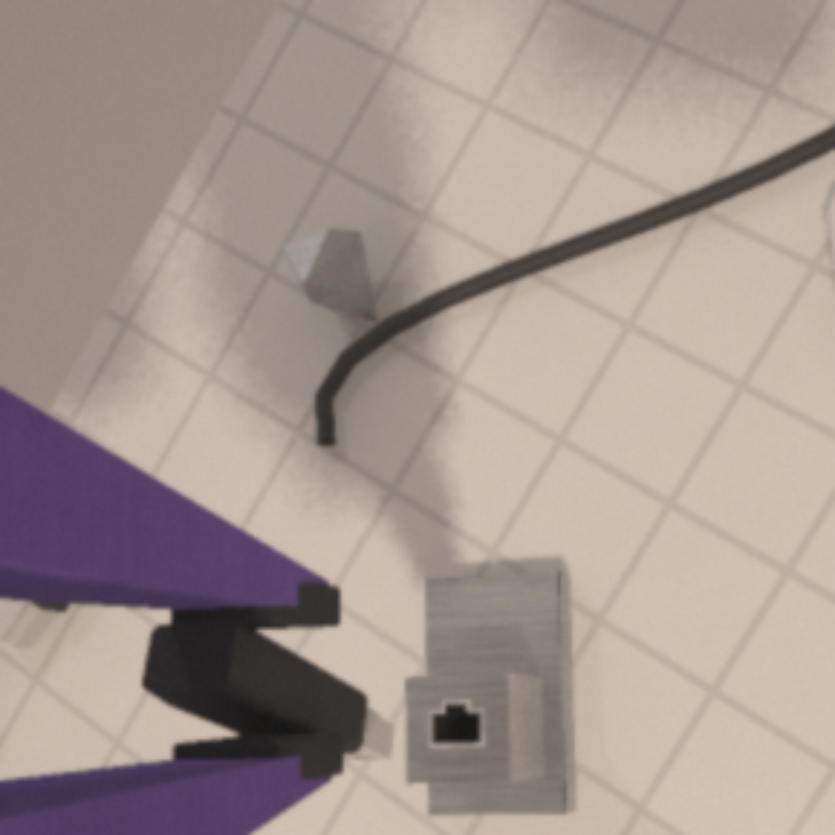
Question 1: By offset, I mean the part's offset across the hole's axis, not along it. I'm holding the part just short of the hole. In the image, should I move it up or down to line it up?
up
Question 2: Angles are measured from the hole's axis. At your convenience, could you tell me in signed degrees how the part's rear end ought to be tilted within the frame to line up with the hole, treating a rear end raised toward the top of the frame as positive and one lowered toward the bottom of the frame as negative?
-13.1°
